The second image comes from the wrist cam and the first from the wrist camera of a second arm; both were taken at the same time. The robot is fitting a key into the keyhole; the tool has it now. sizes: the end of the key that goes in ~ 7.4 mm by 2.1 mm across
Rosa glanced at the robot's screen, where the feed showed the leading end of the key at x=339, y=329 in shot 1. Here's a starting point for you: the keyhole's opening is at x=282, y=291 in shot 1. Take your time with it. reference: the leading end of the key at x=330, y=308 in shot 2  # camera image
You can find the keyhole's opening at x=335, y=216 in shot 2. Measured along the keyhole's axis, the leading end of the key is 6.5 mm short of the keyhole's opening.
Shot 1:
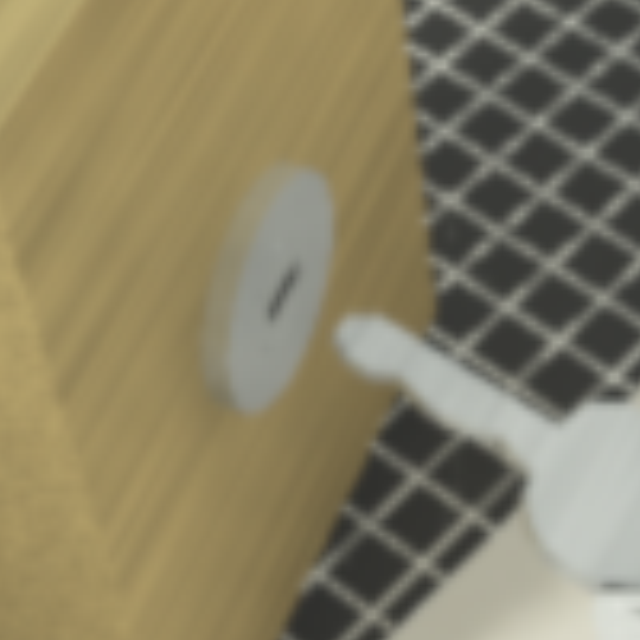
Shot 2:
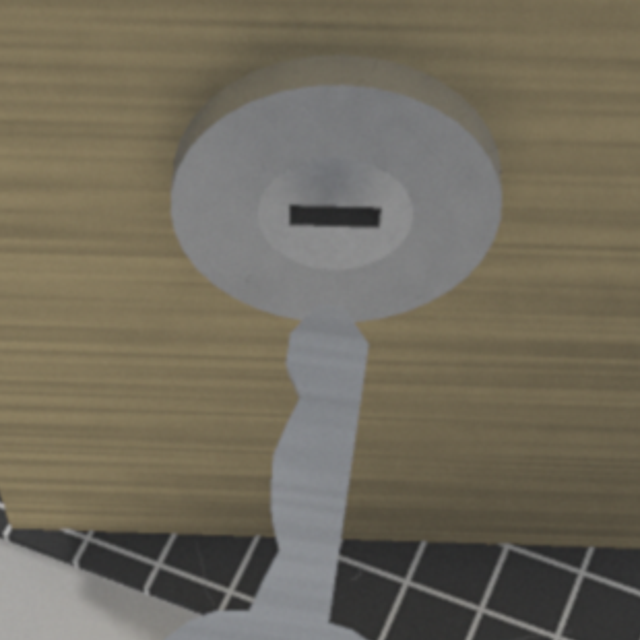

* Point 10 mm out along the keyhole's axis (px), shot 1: x=364, y=313
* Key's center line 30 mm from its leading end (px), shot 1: x=562, y=466
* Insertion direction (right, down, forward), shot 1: [-0.95, -0.24, 0.20]
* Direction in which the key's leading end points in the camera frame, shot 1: [-0.85, -0.52, -0.01]
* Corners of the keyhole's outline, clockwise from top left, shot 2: x=289, y=204, x=382, y=206, x=379, y=228, x=289, y=225
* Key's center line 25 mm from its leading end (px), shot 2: x=289, y=589
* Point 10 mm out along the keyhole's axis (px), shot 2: x=332, y=308
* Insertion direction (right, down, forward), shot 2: [0.04, -0.91, 0.41]
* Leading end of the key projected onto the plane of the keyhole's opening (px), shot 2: x=332, y=250
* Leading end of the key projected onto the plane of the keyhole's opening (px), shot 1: x=286, y=315
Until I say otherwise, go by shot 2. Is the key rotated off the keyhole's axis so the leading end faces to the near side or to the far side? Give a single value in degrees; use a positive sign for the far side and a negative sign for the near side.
-20
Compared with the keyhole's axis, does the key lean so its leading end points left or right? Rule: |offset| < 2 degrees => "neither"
Right
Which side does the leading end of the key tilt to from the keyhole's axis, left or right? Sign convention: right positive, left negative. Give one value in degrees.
7
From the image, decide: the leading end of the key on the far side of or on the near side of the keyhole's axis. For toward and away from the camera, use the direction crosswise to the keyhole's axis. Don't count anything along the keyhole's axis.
Far side
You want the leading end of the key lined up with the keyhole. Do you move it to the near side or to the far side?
Near side
